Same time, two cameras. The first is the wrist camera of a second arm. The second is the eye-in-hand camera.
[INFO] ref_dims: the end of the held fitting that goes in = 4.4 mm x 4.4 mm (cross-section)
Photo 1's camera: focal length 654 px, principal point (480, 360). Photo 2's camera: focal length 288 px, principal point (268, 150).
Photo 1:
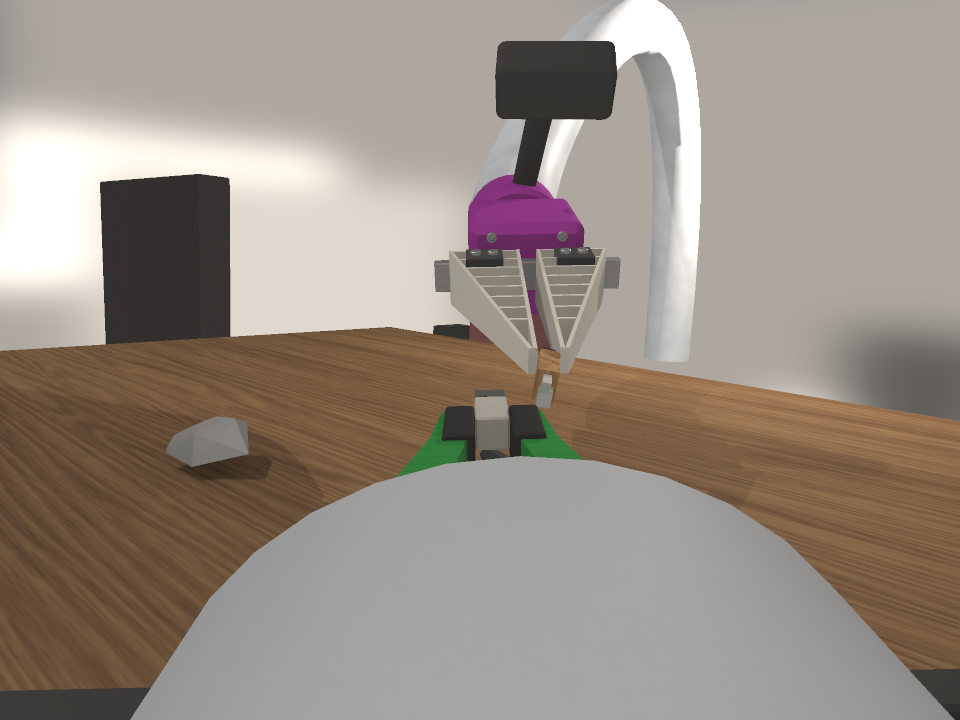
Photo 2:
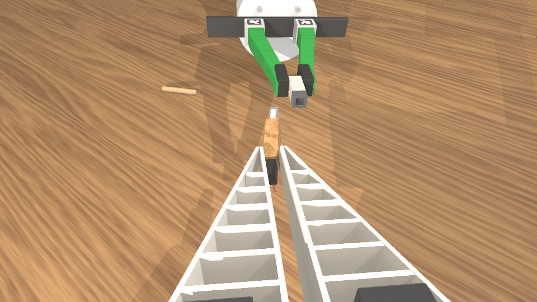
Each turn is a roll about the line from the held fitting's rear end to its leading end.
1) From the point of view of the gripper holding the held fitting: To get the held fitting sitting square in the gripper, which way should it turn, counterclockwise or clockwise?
clockwise
